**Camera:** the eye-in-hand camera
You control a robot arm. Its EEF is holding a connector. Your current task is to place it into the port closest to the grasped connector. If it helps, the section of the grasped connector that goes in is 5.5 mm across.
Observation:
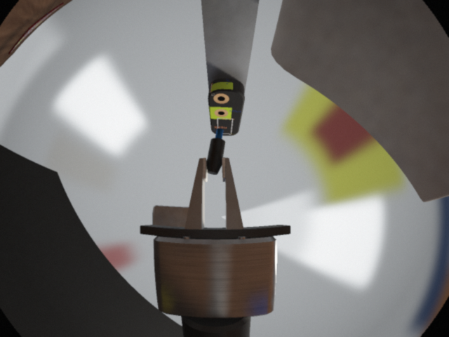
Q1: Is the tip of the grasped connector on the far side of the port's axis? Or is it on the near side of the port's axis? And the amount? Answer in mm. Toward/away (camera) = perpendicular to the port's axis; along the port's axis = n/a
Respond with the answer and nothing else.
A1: 2 mm to the near side

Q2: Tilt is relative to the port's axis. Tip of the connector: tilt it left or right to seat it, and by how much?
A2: Left by 5°

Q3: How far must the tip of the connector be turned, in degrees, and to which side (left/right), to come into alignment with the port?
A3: 5 degrees, left

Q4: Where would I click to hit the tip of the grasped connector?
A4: (220, 129)

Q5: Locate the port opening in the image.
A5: (221, 113)

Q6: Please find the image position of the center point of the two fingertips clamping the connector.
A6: (214, 160)

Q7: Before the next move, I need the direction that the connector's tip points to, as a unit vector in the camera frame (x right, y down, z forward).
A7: [0.15, -0.94, 0.29]

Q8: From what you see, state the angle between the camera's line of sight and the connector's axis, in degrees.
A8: 60

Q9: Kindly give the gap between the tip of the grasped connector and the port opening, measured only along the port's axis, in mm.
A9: 17

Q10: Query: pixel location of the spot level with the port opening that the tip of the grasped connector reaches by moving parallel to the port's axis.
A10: (221, 111)

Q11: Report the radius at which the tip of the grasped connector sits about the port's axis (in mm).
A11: 2
